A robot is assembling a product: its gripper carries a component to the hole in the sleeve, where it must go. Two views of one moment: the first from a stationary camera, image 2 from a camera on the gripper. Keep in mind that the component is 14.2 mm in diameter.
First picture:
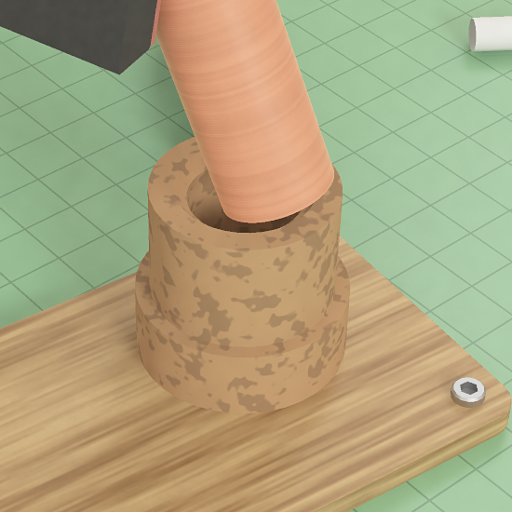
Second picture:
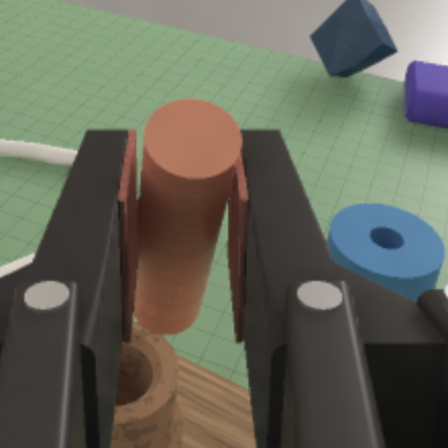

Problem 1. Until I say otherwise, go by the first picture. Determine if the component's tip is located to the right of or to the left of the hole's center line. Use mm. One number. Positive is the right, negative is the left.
+4.1
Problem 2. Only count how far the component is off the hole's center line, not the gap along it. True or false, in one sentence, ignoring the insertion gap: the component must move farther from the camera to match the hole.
True, it must move farther from the camera.
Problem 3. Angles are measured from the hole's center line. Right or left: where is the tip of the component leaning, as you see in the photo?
right
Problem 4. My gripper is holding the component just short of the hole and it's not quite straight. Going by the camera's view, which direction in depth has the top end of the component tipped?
Away from the camera
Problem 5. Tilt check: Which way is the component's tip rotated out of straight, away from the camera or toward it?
The tip is rotated 8° toward the camera.
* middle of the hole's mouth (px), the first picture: (245, 187)
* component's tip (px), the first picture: (278, 189)
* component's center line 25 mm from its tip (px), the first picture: (211, 5)
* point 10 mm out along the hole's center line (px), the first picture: (247, 124)
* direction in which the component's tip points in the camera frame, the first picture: [0.31, 0.78, 0.54]
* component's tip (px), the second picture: (166, 300)
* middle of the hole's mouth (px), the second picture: (114, 367)
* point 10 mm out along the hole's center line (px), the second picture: (116, 330)
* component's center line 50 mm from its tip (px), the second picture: (189, 158)
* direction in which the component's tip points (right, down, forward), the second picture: [-0.09, 0.65, 0.76]
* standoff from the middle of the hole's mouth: 9.5 mm
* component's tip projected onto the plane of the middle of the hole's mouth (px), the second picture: (163, 334)
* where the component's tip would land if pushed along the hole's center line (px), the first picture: (275, 249)
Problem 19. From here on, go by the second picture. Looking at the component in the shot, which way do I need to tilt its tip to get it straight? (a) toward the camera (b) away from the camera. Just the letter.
a
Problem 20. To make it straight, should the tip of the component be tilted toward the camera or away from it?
The tip should be tilted 21° toward the camera.
